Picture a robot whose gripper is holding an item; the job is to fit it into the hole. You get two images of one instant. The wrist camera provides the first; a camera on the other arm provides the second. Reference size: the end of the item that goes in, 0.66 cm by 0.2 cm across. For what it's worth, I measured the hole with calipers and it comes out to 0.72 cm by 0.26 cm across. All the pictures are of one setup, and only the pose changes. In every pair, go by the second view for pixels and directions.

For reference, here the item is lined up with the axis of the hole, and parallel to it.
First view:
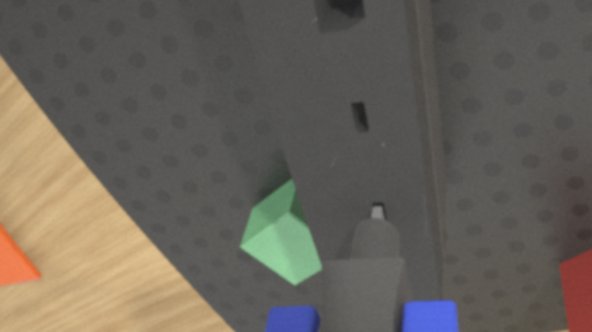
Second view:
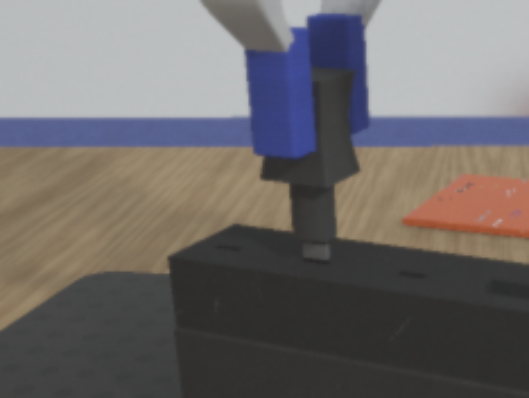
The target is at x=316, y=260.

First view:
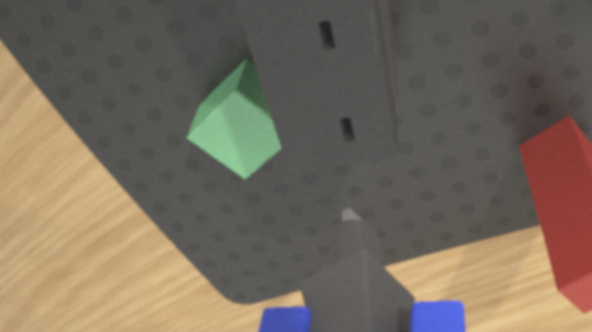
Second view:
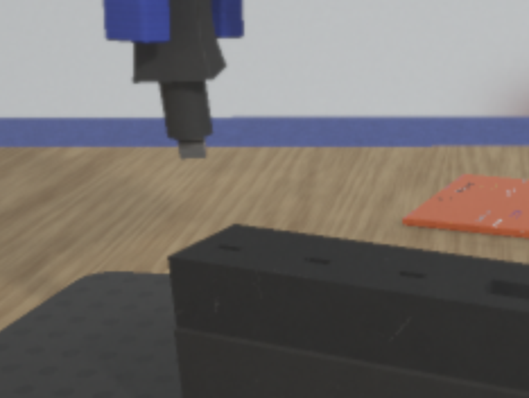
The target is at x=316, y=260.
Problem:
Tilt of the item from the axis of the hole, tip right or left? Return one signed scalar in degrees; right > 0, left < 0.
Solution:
2.1
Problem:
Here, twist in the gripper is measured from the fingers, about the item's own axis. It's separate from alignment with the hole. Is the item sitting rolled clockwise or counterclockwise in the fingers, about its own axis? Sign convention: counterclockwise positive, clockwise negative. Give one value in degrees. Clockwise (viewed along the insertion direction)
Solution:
23.3
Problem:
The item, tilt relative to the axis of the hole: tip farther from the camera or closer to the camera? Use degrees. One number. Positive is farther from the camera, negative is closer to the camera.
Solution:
2.8
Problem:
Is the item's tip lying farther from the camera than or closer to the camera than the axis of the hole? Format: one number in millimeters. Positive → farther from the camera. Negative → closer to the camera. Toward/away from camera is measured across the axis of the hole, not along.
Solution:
18.8

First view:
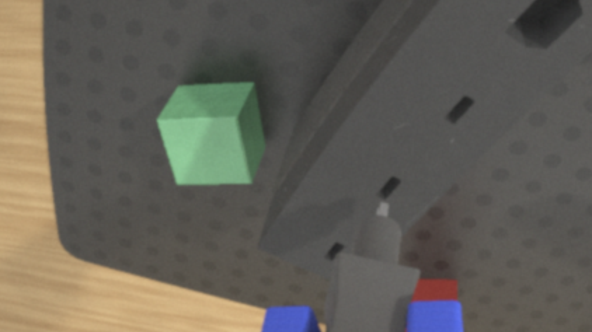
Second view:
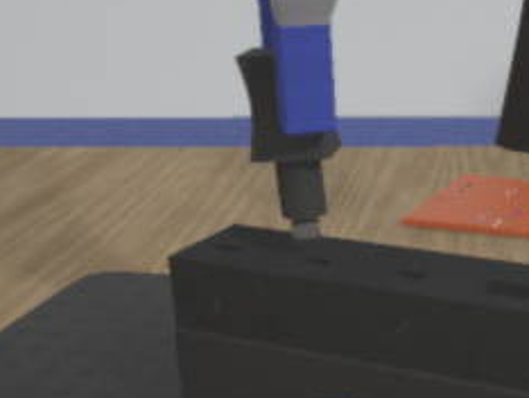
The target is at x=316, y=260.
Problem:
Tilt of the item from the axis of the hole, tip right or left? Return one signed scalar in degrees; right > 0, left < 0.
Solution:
2.8
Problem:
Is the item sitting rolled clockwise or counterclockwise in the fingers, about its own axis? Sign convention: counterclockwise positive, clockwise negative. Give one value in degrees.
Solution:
-21.2
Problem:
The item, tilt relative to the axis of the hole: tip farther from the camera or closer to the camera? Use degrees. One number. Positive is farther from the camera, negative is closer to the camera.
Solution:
-1.5
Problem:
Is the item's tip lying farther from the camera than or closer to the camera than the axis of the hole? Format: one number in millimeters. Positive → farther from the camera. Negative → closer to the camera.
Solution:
1.1
